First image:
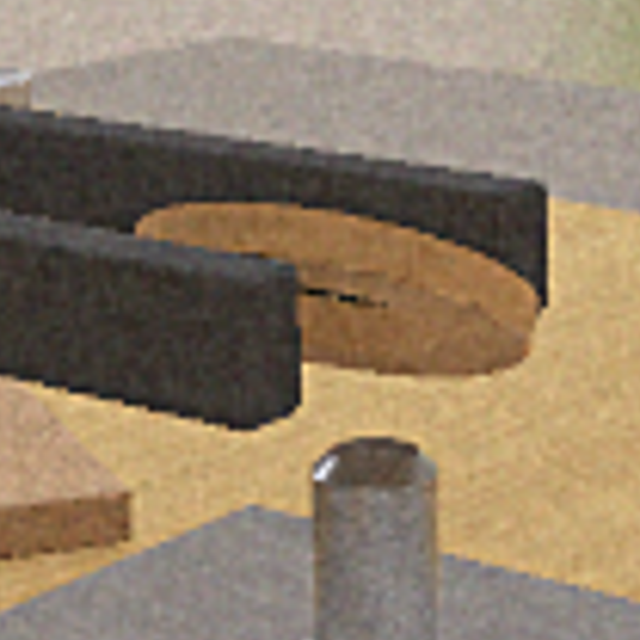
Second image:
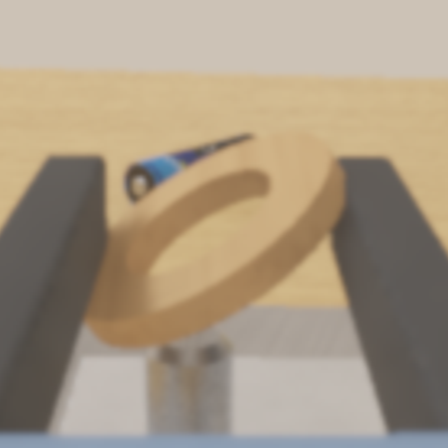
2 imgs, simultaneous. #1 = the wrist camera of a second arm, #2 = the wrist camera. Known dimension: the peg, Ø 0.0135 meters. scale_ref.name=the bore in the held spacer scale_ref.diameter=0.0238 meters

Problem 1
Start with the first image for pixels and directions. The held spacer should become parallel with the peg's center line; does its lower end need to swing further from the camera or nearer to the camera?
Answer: Further
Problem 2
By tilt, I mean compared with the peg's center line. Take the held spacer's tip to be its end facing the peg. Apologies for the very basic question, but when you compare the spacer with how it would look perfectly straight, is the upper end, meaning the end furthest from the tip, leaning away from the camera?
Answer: Yes
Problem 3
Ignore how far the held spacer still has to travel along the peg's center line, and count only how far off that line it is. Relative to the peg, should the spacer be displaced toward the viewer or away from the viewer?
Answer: Away from the viewer
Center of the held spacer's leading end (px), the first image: (326, 319)
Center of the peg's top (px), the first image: (374, 450)
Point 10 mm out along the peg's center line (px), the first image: (373, 359)
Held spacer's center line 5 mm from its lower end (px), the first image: (334, 273)
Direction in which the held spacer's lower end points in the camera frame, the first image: [-0.19, 0.96, -0.23]
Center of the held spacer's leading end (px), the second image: (216, 248)
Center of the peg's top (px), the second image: (189, 335)
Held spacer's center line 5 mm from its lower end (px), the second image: (198, 221)
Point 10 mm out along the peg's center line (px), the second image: (189, 272)
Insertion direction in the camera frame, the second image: [-0.02, 0.96, 0.28]
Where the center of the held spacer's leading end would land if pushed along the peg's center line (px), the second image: (216, 343)
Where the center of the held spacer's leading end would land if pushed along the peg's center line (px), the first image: (328, 455)
